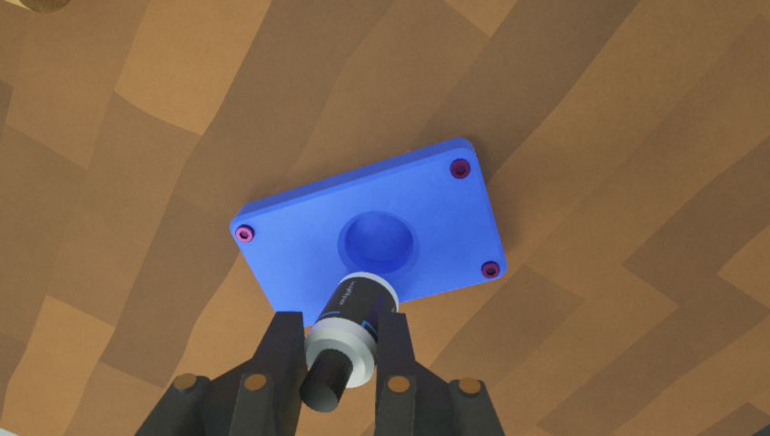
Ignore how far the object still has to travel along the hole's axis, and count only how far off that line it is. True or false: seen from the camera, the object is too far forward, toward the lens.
False
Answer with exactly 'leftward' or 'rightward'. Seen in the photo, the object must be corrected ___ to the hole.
rightward
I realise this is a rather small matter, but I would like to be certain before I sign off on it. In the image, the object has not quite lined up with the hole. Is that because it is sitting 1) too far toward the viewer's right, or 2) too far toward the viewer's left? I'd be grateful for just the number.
2
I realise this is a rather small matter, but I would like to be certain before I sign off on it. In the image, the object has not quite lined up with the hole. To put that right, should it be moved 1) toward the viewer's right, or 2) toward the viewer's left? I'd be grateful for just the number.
1
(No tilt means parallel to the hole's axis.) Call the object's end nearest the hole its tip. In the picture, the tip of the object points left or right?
right
